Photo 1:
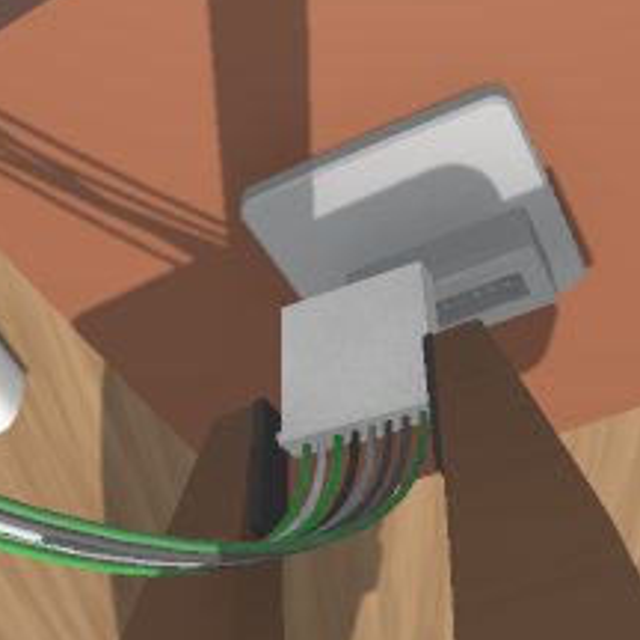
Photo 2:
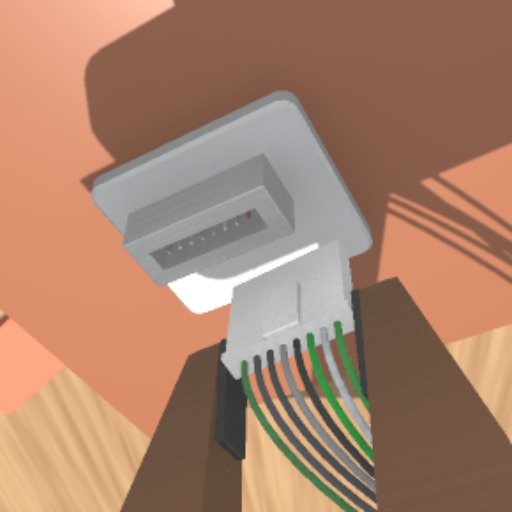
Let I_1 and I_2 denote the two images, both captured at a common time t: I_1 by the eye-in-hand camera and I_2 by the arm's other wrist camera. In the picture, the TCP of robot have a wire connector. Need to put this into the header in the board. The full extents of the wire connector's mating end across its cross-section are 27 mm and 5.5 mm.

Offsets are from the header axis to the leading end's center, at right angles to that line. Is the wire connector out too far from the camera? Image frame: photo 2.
Yes
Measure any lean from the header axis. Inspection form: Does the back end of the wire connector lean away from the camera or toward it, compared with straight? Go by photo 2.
The back end leans 12° toward the camera.
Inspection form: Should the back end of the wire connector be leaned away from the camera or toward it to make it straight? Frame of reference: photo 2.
The back end should be leaned 12° away from the camera.
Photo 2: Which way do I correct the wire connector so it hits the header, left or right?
left
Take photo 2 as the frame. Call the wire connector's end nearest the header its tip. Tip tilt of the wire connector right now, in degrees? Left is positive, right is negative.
-2°
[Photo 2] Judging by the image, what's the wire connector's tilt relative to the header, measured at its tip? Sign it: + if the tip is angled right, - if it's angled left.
2°
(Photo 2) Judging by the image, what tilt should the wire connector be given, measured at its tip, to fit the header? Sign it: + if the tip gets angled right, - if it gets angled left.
-2°
